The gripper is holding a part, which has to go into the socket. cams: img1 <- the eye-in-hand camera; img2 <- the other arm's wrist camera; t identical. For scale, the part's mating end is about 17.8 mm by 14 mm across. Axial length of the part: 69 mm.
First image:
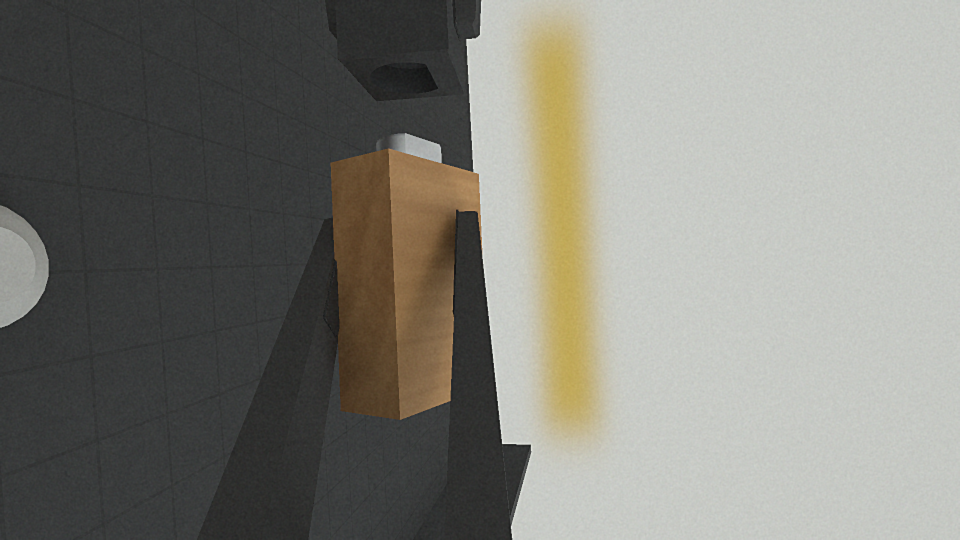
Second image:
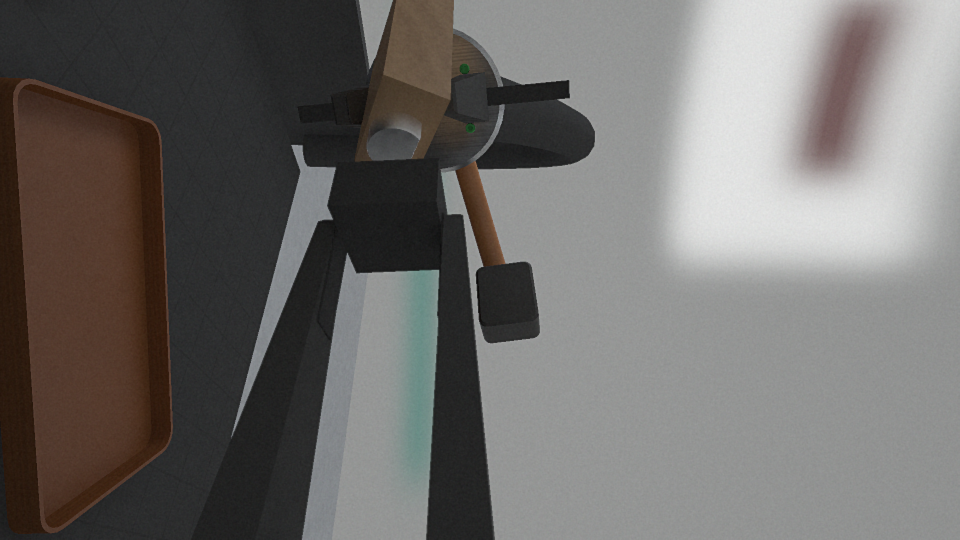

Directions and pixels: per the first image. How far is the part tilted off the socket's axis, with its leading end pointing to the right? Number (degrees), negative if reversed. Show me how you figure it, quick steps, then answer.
Leading end at [409, 142]
50 mm back along its center line: [417, 327]
If it were straight, that would be at [417, 327]
The difference has a component of 0.0 px to the right
At about 3.77 px/mm, that's 0.0 / 3.77 = 0.0 mm
Its rear end leans asin(0.0 / 50) = 0° that way
Final answer: 0
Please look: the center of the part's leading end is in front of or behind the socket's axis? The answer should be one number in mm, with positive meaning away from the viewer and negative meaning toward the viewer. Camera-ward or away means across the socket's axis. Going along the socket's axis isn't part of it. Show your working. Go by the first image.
The first image: leading end at [409, 142], socket at [409, 79]
The second image: leading end at [396, 151], socket at [398, 196]
Let g be the gap along the axis, d the offset away from the first image's camera, and s the offset to the right in the first image
s ≈ -0.7 mm
In the first image it looks 16.0 mm out along the axis: 0.93 g + 0.38 d = 16.0
In the second image it looks -2.2 mm across the axis (right is positive): -0.48 d + 0.88 s = -2.2
Solving: g = 15.9 mm, d = 3.3 mm
Final answer: 3.3
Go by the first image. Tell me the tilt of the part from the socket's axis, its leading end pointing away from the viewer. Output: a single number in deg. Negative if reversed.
0
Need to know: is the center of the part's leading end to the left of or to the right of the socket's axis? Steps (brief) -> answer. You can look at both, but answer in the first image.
Leading end at [409, 142], socket at [409, 79]
Gap along the axis ≈ 15.9 mm
Pushed straight in, it lands at [406, 84]
Its miss has a component of 2.7 px to the left
Scale that way ≈ 3.79 px/mm
Offset = 2.7 / 3.79 = 0.7 mm
Final answer: Left
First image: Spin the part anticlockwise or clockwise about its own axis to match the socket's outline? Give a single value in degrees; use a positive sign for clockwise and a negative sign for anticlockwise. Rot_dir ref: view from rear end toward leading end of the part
27
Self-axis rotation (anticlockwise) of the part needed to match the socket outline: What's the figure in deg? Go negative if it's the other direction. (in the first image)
-27
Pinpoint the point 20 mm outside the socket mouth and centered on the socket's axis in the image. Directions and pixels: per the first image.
[412, 154]
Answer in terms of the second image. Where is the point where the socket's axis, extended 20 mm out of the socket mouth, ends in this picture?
[404, 150]
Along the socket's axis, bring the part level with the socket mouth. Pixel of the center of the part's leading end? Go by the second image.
[391, 189]
